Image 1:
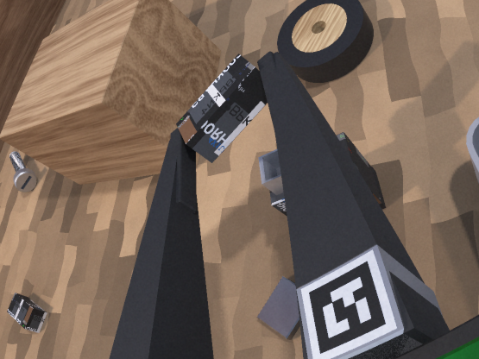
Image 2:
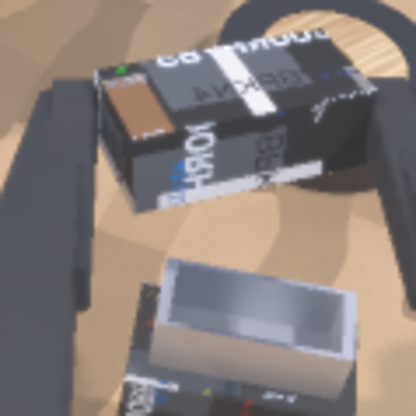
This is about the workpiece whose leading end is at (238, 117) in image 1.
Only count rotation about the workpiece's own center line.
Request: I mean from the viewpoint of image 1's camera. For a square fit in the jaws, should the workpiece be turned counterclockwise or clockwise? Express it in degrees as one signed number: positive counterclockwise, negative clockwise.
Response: -18
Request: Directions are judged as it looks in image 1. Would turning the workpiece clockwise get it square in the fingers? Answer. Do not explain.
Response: Yes
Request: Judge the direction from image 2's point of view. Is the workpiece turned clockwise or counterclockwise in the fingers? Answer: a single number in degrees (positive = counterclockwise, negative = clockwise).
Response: 18
